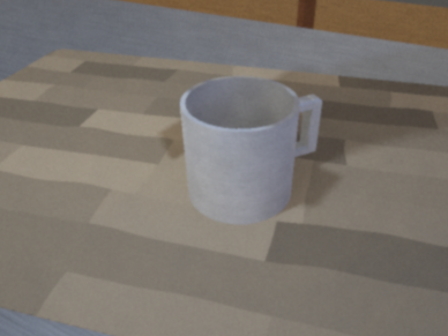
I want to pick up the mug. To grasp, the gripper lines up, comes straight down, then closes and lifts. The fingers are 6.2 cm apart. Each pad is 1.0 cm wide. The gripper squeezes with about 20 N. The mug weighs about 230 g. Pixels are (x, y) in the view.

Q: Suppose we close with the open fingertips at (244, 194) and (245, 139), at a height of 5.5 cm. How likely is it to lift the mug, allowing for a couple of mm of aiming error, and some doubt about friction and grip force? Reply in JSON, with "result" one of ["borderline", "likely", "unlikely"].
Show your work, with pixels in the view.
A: Way in: clear.
The fingers overlap it by 2.8 cm from their tips.
Width at the pads: 0.5 cm
Once gripped, the pads press on it about 10° from head-on.
Weight: about 230 g
Center of mass: (246, 152), 4.4 cm horizontally from the middle of where it's gripped
The pads can hold that.
Answer: {"result": "likely"}
